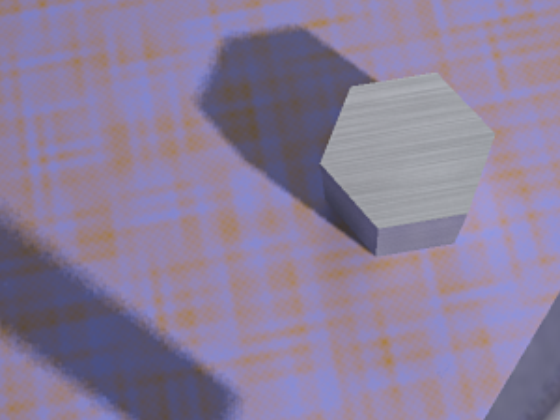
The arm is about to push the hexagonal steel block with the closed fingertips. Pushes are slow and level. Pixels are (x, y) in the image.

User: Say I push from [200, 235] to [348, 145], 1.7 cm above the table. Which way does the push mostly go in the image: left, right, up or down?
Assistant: right

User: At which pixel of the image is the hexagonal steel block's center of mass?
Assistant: [404, 168]

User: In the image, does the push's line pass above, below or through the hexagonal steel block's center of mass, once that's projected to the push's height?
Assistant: Above it

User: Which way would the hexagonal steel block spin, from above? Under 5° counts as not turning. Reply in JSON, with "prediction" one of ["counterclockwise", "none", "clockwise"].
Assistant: {"prediction": "clockwise"}
